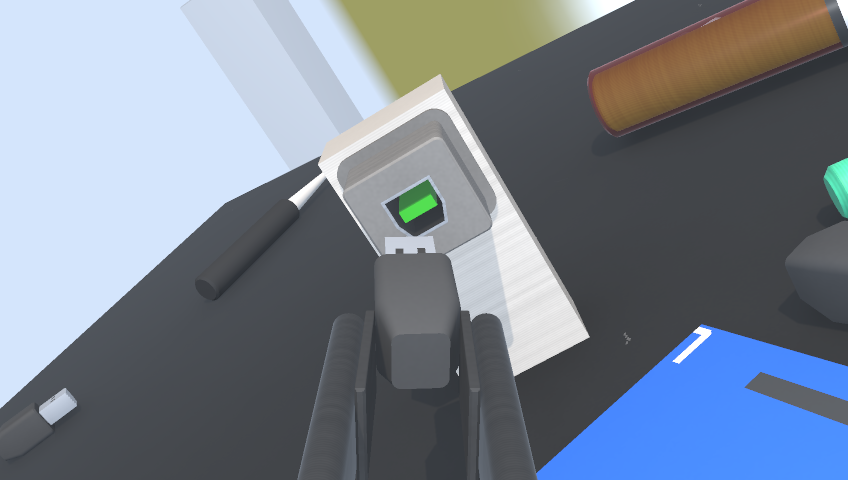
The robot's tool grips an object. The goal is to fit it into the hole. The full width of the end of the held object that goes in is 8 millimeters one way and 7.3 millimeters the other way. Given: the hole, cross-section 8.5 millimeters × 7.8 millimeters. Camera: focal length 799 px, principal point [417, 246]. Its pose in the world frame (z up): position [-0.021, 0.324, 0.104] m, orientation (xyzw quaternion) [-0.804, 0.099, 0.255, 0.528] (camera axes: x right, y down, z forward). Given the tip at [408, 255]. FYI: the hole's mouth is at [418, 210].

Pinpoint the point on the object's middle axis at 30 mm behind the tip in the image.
[419, 353]
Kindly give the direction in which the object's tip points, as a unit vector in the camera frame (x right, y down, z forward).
[-0.06, -0.43, 0.90]
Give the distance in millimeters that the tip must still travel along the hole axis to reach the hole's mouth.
4.2 mm
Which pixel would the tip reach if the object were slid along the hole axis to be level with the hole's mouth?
[408, 246]
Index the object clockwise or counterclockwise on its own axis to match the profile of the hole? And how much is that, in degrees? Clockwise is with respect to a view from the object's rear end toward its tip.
counterclockwise, 31°
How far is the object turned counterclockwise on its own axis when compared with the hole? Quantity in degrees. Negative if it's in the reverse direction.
-31
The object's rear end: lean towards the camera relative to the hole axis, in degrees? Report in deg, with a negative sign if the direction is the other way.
-5
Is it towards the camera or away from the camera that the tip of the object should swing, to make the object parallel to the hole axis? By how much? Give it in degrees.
away, 5°
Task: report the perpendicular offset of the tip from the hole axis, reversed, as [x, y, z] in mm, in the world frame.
[4.8, 0.7, 4.8]
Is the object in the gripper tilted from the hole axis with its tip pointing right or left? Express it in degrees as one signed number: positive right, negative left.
-3
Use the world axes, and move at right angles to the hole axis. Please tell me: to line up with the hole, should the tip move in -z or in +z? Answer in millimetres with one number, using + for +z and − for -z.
4.8
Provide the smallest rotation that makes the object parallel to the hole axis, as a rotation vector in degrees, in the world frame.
[-5, -1, 0]
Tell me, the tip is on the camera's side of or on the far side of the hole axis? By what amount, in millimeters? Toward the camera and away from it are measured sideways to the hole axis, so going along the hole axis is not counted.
far side, 6.6 mm
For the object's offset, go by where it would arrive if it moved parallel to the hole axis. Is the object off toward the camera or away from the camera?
away from the camera
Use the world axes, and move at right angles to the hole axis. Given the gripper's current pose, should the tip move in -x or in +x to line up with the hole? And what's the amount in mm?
+x, 4.8 mm
